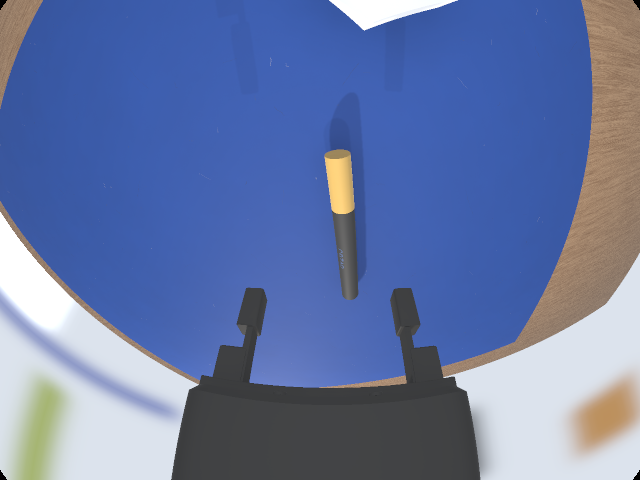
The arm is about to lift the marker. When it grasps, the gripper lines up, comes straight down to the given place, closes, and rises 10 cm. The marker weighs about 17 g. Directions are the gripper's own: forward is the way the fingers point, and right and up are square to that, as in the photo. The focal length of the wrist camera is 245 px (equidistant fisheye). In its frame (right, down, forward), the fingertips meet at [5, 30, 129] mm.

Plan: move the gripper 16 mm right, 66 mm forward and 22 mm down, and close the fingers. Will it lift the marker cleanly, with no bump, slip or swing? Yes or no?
Yes

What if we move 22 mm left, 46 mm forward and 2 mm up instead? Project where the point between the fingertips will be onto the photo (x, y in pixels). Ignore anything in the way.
[296, 238]

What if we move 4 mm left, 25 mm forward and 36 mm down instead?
[322, 296]

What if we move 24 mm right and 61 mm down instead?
[360, 343]
